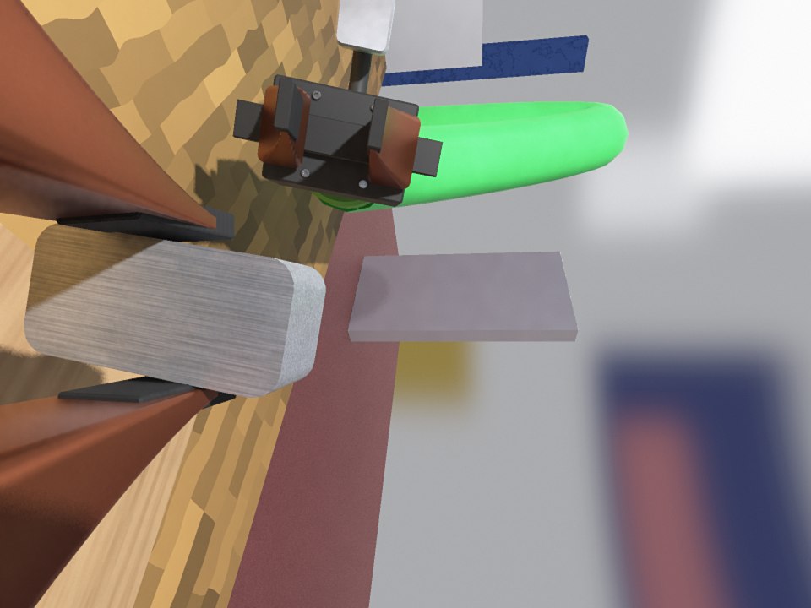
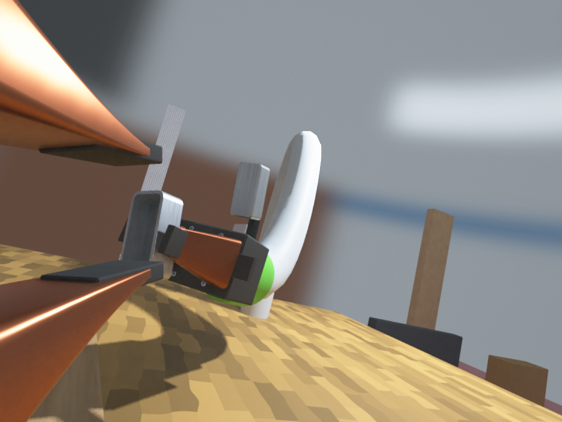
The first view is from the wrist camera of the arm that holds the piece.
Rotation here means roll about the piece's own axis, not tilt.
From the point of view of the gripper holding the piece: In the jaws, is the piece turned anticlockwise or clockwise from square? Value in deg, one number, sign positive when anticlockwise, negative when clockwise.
-10.2

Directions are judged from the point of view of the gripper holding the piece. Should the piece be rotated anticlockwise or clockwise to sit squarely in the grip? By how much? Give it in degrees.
Anticlockwise, 10.2°

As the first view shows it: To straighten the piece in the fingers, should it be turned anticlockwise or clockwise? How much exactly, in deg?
Anticlockwise, 10.2°

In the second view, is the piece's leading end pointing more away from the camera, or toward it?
Toward
